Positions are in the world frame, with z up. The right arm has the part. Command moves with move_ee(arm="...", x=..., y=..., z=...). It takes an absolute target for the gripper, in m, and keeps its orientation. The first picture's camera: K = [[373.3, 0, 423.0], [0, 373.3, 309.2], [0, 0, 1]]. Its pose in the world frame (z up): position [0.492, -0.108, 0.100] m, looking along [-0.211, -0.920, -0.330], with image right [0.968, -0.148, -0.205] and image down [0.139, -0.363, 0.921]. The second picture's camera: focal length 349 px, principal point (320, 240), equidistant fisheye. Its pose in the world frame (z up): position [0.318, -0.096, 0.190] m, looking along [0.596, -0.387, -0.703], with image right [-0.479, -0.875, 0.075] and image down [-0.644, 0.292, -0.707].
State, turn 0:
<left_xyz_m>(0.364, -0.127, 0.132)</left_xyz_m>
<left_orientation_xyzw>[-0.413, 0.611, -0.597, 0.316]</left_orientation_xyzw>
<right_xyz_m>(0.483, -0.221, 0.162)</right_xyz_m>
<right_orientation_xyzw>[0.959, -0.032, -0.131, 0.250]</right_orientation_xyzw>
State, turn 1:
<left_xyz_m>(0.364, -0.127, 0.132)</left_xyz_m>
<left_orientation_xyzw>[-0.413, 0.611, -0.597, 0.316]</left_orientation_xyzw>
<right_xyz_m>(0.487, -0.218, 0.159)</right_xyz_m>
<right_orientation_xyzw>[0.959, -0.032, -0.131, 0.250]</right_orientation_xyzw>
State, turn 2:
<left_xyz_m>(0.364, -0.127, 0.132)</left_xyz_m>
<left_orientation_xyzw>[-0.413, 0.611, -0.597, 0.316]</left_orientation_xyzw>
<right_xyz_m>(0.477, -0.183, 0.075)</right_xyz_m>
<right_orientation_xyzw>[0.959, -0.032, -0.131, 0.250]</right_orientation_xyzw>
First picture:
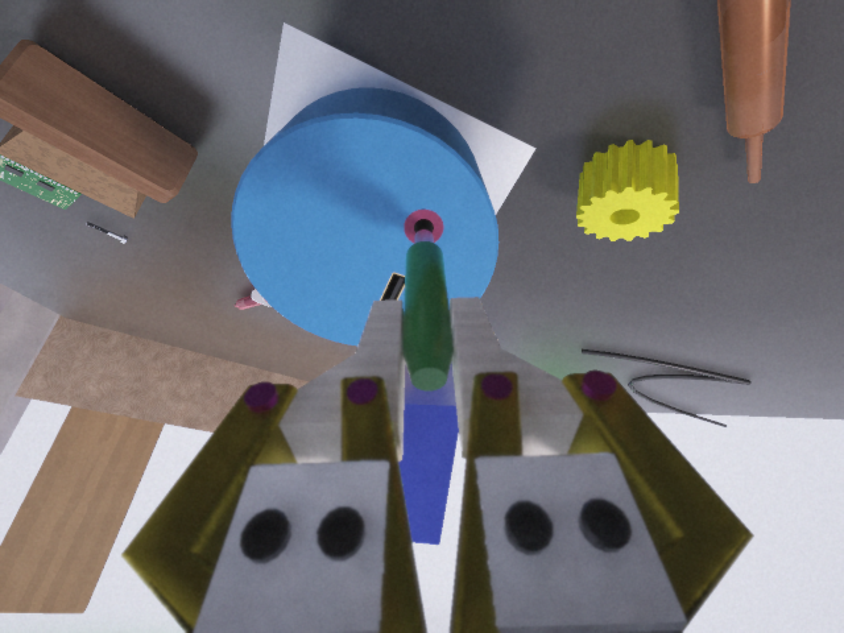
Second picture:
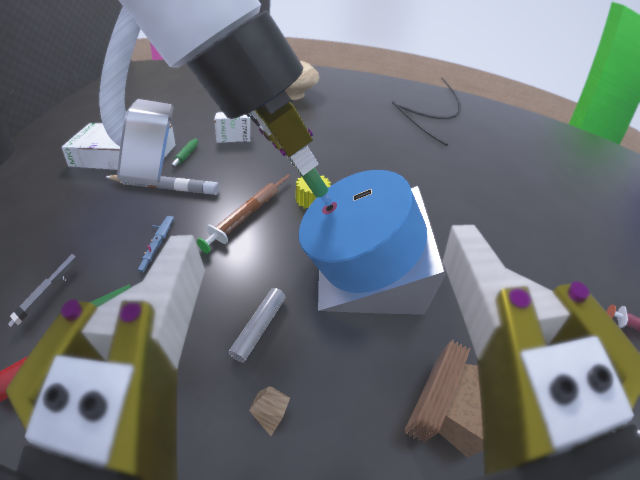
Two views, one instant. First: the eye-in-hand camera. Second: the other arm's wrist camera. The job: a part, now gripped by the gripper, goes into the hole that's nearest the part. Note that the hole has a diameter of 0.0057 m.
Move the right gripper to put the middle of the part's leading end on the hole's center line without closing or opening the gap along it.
move_ee(arm="right", x=0.477, y=-0.182, z=0.074)
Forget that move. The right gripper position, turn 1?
(0.487, -0.218, 0.159)
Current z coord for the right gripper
0.075 m
